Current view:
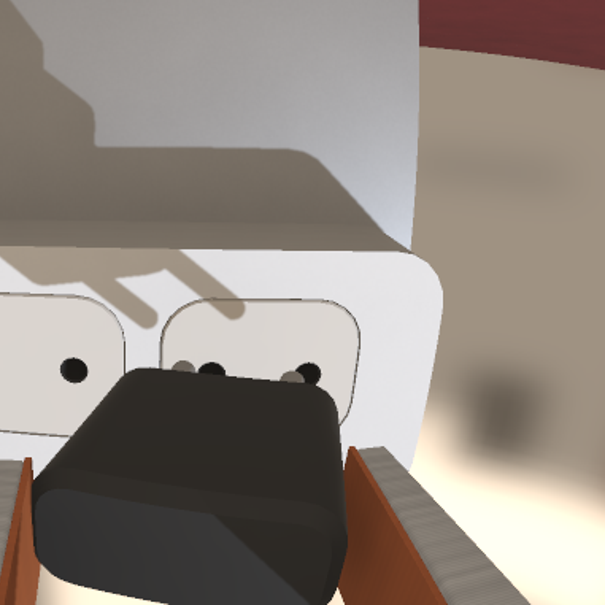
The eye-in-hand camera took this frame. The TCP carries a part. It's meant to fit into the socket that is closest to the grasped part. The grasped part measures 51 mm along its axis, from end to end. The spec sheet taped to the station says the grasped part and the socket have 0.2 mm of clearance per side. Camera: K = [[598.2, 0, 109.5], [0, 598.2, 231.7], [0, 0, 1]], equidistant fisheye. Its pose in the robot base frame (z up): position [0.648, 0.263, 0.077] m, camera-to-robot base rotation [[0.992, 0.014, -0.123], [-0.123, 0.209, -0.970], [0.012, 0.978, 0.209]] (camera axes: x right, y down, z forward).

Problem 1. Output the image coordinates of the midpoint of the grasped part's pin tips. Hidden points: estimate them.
[237, 376]
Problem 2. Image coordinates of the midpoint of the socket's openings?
[259, 375]
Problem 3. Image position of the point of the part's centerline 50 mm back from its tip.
[178, 553]
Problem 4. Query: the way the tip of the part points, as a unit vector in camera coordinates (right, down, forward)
[0.31, -0.13, 0.94]
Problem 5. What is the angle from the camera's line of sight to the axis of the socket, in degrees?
27°
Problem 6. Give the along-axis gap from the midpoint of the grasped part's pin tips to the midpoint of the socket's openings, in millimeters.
11.1 mm
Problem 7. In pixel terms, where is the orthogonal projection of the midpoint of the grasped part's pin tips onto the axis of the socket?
[266, 402]
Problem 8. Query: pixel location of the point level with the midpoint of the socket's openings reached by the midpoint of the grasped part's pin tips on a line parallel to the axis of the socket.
[233, 351]
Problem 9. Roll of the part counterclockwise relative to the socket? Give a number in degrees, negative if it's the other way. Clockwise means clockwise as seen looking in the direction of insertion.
-1
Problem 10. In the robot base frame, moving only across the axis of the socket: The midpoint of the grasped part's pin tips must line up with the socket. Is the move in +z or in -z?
+z
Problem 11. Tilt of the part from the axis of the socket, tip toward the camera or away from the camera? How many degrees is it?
away, 7°
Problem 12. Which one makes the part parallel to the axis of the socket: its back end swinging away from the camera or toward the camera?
away
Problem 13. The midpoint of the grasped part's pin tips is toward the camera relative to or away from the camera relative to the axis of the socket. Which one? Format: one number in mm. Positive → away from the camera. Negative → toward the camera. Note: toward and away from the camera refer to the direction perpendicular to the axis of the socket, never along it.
-6.4
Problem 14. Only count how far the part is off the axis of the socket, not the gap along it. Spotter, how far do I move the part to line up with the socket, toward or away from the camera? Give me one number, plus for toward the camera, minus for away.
-6.4 mm
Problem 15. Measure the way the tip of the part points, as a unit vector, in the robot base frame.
[0.19, -0.98, 0.07]
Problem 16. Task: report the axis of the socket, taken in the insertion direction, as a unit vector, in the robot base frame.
[0.00, -1.00, 0.00]
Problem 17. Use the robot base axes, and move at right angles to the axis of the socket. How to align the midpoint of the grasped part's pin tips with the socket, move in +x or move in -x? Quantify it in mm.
+x, 5.5 mm
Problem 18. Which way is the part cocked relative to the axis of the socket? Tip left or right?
right
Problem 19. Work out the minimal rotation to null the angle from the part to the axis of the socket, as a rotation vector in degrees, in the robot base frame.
[4, 0, -11]
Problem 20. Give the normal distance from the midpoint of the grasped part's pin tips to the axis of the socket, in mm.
7.5 mm
